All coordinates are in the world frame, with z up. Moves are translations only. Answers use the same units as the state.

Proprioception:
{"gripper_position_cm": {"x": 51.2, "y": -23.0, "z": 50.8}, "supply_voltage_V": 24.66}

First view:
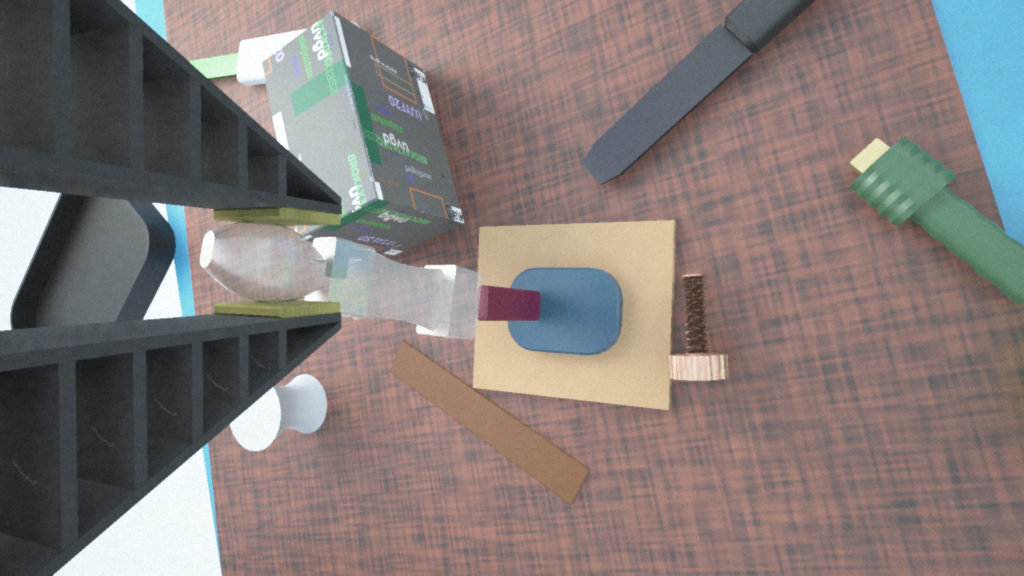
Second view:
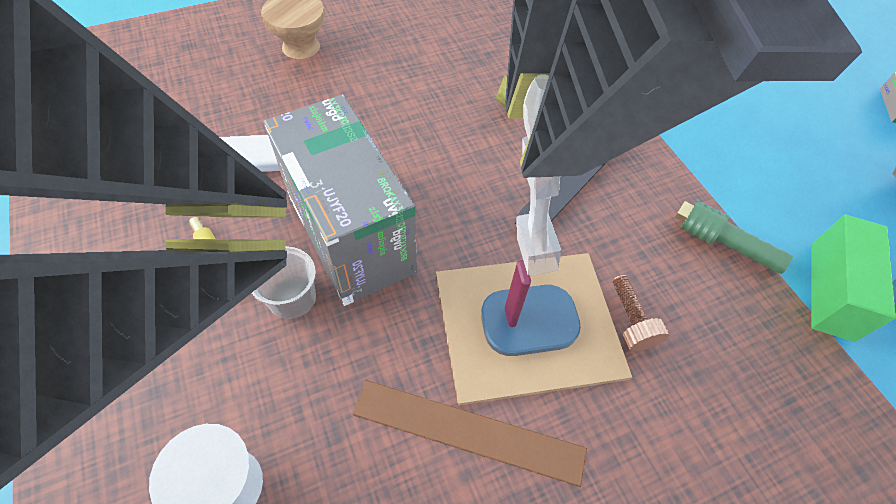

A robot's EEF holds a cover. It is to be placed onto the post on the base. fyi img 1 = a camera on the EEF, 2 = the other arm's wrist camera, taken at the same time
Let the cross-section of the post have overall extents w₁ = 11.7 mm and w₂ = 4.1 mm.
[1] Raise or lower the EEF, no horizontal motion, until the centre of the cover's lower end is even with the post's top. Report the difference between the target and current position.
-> {"x": 0.0, "y": 0.0, "z": -1.5}
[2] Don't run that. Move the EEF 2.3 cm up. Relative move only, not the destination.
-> {"x": 0.0, "y": 0.0, "z": 2.3}
